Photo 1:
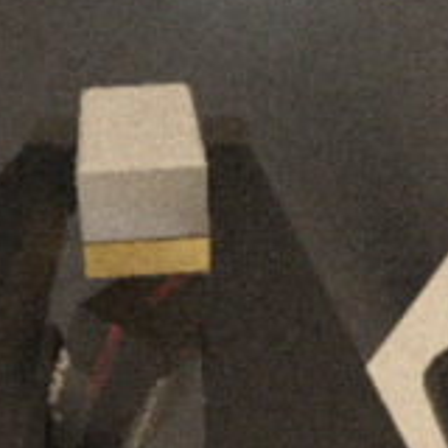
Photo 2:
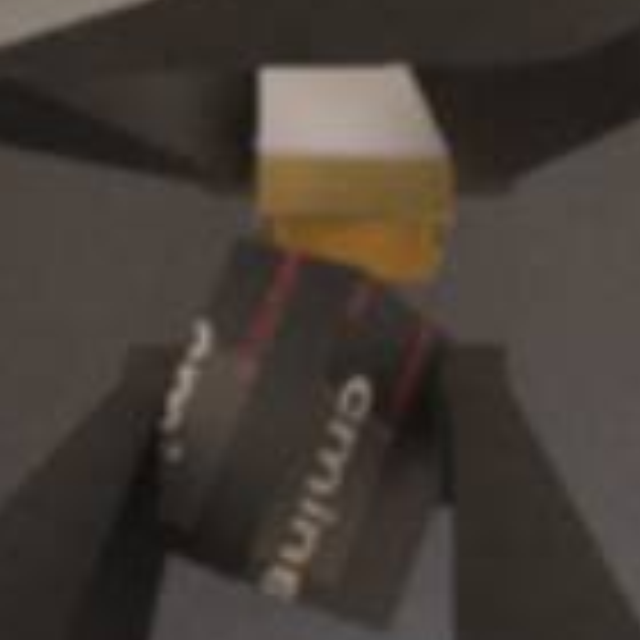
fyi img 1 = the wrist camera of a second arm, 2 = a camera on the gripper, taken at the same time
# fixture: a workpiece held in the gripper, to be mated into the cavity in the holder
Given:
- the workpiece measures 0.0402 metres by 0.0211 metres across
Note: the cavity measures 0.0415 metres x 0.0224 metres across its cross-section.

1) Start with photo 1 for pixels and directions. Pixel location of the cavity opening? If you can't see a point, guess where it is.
[143, 223]

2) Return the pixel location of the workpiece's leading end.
[159, 295]

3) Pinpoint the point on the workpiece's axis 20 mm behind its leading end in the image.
[133, 362]

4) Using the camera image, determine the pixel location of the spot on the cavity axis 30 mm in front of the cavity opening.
[149, 325]

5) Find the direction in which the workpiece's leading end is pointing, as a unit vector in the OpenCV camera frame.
[0.34, -0.88, -0.32]

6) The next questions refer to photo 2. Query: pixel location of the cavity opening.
[353, 252]

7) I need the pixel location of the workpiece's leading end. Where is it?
[370, 305]

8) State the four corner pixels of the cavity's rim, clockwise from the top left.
[272, 220], [435, 222], [420, 278], [284, 277]

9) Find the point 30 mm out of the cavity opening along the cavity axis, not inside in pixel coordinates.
[351, 450]

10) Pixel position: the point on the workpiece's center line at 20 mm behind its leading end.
[317, 437]

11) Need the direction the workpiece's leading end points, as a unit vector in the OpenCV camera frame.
[0.36, -0.92, 0.14]

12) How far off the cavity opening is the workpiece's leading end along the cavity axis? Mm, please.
11 mm

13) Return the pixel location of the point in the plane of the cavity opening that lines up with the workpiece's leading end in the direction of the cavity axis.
[370, 230]

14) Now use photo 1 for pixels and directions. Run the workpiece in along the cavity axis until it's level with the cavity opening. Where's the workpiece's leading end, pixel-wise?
[157, 256]

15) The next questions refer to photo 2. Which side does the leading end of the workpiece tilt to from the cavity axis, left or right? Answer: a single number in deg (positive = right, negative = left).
21.0

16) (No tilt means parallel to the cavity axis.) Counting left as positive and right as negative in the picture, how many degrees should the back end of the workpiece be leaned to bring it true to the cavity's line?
-21.0°

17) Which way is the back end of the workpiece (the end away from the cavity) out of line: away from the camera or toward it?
Toward it

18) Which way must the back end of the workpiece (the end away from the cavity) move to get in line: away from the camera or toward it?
Away from the camera

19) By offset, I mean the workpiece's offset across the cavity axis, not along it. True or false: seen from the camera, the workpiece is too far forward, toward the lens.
True

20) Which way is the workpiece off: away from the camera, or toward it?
toward

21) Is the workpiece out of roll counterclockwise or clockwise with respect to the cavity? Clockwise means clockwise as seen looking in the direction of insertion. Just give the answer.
counterclockwise

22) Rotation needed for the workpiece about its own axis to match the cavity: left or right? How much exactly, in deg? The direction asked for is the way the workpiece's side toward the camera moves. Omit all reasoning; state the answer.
30.4° right

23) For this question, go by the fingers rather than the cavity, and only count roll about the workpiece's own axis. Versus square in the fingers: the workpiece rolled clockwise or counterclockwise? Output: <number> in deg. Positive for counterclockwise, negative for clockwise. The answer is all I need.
25.9

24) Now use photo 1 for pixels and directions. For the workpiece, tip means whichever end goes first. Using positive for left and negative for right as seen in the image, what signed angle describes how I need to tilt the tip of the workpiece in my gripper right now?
20.9°
